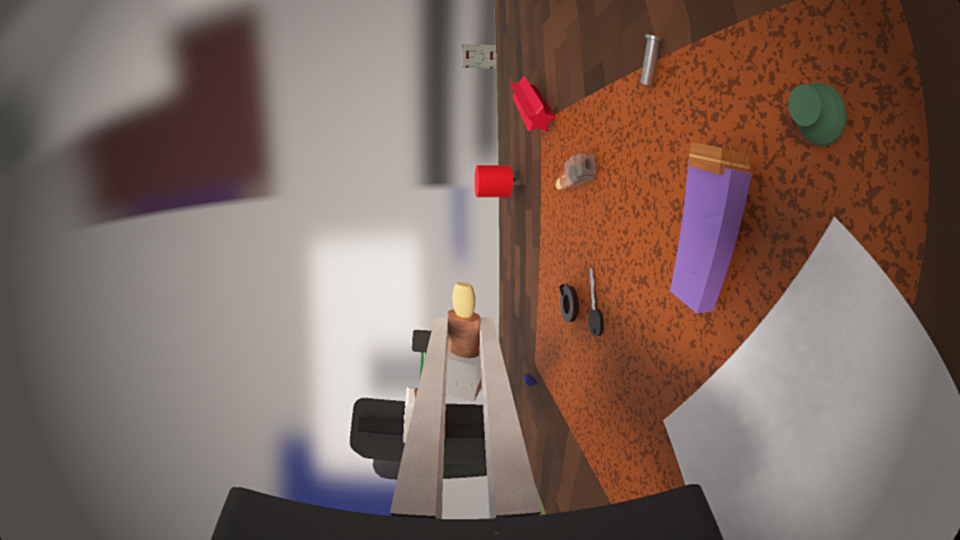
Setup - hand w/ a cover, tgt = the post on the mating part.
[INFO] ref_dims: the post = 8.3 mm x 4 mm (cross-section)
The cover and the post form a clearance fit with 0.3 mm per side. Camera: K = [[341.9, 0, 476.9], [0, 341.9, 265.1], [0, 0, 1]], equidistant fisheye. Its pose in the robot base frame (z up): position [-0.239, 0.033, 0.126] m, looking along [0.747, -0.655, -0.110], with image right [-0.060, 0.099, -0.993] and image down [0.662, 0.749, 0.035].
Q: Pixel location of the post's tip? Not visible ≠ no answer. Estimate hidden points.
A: (420, 389)
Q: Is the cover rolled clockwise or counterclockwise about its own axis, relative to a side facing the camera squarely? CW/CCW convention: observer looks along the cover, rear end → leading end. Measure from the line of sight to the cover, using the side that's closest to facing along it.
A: Clockwise
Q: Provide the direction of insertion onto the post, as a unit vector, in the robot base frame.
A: [0.94, 0.35, 0.00]
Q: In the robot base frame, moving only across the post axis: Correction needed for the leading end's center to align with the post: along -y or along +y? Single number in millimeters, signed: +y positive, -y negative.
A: -3.7
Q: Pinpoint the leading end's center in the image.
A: (464, 390)
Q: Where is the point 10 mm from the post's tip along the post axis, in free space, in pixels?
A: (419, 378)
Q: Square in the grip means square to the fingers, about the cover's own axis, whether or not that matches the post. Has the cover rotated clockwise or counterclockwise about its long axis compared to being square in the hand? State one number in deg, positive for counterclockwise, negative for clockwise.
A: -20
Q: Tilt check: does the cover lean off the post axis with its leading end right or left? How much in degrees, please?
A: 0°
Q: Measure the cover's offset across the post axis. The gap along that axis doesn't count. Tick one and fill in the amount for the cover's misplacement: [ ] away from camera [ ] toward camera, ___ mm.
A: Toward camera, 4.4 mm
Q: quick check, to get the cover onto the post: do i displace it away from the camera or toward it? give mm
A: away from the camera, 4.4 mm
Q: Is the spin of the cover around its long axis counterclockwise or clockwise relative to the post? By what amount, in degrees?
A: 20° clockwise
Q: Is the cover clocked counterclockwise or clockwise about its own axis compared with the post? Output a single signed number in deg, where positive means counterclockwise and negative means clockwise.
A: -20
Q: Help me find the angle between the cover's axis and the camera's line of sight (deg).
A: 42
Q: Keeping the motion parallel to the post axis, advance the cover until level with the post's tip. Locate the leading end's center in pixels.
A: (464, 392)
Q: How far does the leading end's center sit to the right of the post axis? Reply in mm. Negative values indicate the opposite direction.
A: 26.0
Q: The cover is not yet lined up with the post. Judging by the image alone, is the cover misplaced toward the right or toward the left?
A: Toward the right
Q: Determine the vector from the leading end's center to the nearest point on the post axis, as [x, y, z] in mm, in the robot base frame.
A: [1.4, -3.7, 26.1]
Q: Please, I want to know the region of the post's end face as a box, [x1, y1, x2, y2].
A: [415, 388, 425, 390]
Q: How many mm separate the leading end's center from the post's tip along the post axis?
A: 1.9 mm
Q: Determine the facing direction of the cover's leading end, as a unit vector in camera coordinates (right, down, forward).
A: [-0.02, 0.89, 0.46]
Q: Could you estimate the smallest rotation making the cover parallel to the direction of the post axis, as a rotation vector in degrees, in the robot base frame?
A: [0, 0, -1]
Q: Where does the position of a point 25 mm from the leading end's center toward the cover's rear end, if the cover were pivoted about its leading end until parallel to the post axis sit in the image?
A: (464, 360)
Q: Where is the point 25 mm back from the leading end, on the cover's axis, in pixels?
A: (464, 360)
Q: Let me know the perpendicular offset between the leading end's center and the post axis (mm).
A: 26.4
